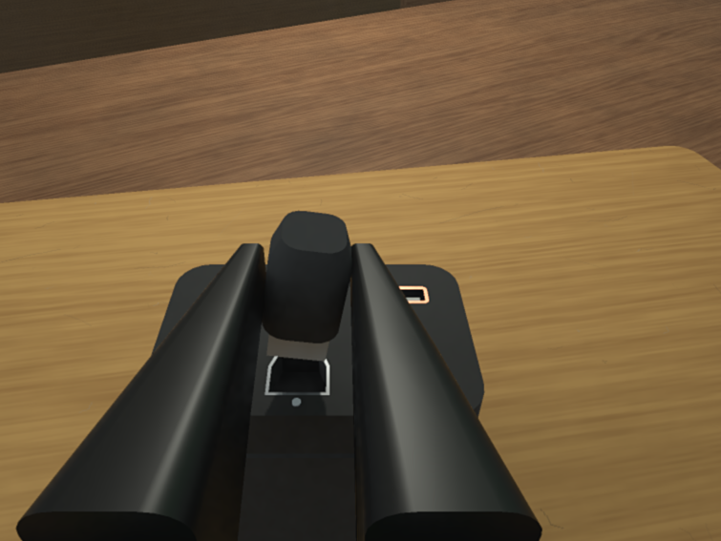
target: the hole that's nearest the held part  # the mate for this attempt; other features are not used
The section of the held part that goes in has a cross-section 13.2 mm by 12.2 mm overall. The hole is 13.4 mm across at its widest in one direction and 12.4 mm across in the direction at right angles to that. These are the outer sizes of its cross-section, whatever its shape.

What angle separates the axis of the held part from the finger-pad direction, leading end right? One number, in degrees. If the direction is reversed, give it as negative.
-9
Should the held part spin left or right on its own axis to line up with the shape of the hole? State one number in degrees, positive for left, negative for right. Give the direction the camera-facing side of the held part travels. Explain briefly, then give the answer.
Across its leading end, its midline runs from x=269, y=335 to x=325, y=341
Matched to the hole, that would run from x=269, y=335 to x=325, y=341
So it's rolled about 0°
=> 0
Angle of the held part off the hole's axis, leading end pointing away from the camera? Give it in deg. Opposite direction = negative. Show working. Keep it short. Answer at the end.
Leading end at x=297, y=338
30 mm back along its center line: x=313, y=238
If it were straight, that would be at x=291, y=236
The difference has a component of 2.0 px closer to the camera
At about 3.02 px/mm, that's 2.0 / 3.02 = 0.7 mm
Its upper end leans asin(0.7 / 30) = 1° that way, so its leading end points farther from the camera
=> 1
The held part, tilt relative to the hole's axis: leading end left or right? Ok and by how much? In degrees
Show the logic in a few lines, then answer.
Leading end at x=297, y=338
30 mm back along its center line: x=313, y=238
If it were straight, that would be at x=291, y=236
The difference has a component of 22.0 px right
At about 4.96 px/mm, that's 22.0 / 4.96 = 4.4 mm
Its upper end leans asin(4.4 / 30) = 8° that way, so its leading end points left
=> left, 8 deg
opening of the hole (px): x=298, y=371
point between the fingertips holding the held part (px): x=307, y=262
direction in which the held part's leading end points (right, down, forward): [-0.15, 0.79, 0.59]
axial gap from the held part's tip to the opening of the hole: 9.1 mm
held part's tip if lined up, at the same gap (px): x=297, y=345
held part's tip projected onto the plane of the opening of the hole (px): x=298, y=364
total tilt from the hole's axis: 9 deg
